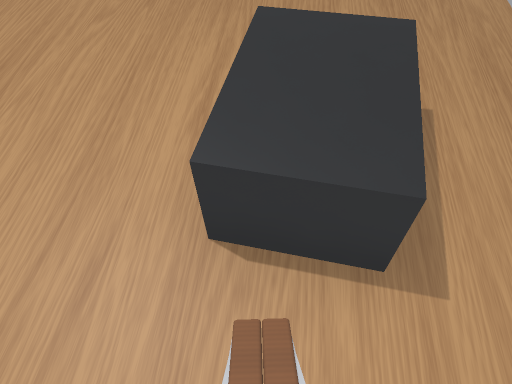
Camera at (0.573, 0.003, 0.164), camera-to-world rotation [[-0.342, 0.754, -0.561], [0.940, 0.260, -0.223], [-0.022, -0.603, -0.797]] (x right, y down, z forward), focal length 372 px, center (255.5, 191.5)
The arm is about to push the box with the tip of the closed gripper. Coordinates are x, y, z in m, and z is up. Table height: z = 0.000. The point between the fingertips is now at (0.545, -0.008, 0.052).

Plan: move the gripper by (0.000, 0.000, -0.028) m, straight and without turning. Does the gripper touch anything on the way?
No.

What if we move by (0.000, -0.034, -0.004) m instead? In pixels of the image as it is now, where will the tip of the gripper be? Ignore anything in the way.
(159, 306)

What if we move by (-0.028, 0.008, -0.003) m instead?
(311, 270)
